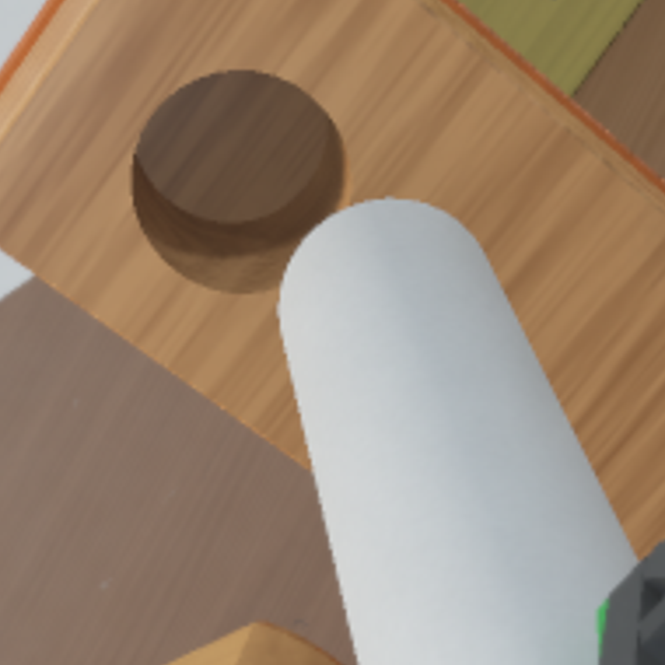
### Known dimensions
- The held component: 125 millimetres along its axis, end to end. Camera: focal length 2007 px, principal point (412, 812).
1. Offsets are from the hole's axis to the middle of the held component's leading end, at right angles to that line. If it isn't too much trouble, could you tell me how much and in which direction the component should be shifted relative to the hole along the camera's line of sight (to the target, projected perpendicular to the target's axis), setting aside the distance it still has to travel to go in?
11 mm toward the camera
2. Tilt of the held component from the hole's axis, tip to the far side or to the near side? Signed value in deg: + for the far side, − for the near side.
-3.3
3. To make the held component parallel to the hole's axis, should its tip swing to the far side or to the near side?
far side
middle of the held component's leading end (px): (387, 307)
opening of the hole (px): (241, 185)
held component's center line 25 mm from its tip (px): (429, 422)
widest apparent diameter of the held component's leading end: 219 px
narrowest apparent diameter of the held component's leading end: 207 px
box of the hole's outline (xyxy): [131, 70, 351, 293]
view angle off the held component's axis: 21.8°
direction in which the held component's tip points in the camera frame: [-0.14, -0.56, 0.81]
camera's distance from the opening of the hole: 19.0 cm
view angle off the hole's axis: 14.3°
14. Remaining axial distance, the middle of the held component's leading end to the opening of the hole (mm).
Hard to tell from nearly end-on: roughly 5 to 25 mm. A side view would settle it.
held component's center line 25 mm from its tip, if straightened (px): (424, 405)
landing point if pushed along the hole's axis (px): (374, 271)
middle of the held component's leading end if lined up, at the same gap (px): (248, 217)
